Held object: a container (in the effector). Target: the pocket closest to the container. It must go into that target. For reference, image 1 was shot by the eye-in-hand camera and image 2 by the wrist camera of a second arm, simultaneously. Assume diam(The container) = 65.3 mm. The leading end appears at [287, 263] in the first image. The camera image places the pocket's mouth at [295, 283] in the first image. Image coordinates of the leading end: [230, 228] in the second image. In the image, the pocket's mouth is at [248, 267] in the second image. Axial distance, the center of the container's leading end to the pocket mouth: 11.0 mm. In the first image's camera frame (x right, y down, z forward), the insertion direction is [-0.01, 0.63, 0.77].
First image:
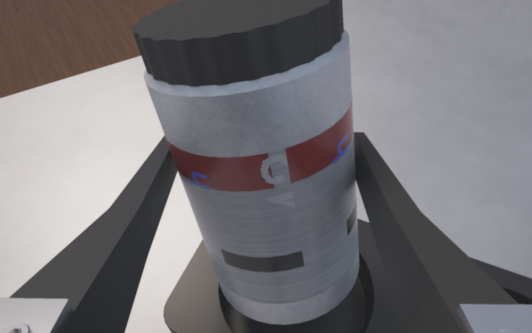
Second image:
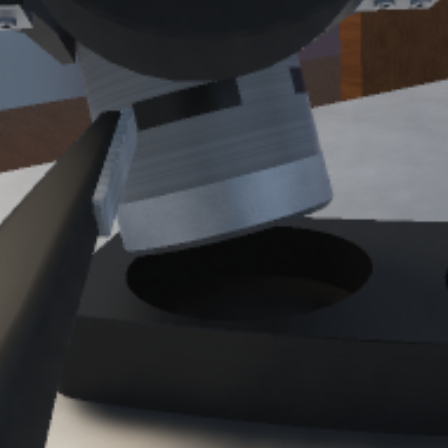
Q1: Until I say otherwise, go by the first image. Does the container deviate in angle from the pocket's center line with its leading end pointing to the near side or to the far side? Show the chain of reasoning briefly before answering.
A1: Leading end at [287, 263]
50 mm back along its center line: [270, 178]
If it were straight, that would be at [294, 203]
The difference has a component of 24.8 px to the far side
At about 2.14 px/mm, that's 24.8 / 2.14 = 11.6 mm
Its rear end leans asin(11.6 / 50) = 13° that way, so its leading end points to the near side
Answer: Near side

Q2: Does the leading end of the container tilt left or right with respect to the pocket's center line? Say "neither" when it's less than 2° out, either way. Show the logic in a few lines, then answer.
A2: Leading end at [287, 263]
50 mm back along its center line: [270, 178]
If it were straight, that would be at [294, 203]
The difference has a component of 28.8 px left
At about 2.63 px/mm, that's 28.8 / 2.63 = 11.0 mm
Its rear end leans asin(11.0 / 50) = 13° that way, so its leading end points right
Answer: Right

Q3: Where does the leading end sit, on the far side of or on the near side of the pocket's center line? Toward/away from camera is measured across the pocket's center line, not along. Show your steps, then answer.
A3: The first image: leading end at [287, 263], pocket at [295, 283]
The second image: leading end at [230, 228], pocket at [248, 267]
Let g be the gap along the axis, d the offset away from the first image's camera, and s the offset to the right in the first image
s ≈ -5.1 mm
In the first image it looks 8.1 mm out along the axis: 0.39 g + 0.92 d + 0.03 s = 8.1
In the second image it looks 12.0 mm out along the axis: 0.92 g + 0.38 d - 0.02 s = 12.0
Solving: g = 11.2 mm, d = 4.2 mm
Answer: Far side

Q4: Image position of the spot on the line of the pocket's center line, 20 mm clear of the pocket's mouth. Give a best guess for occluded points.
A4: [298, 265]

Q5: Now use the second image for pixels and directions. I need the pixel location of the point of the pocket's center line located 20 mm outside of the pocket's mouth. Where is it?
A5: [245, 204]

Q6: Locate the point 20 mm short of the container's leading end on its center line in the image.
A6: [214, 164]

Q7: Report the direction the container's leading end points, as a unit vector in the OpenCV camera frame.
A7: [0.25, 0.97, -0.04]

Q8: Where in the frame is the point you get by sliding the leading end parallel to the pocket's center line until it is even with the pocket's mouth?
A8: [232, 262]

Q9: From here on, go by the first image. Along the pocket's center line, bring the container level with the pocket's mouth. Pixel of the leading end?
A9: [286, 273]

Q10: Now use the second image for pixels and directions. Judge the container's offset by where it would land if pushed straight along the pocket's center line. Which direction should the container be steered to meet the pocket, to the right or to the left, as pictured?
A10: It should be steered to the right.

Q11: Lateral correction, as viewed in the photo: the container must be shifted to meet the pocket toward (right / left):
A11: Right

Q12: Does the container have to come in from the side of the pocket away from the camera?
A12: Yes

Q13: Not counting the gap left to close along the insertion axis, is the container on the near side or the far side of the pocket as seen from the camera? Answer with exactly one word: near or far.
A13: far
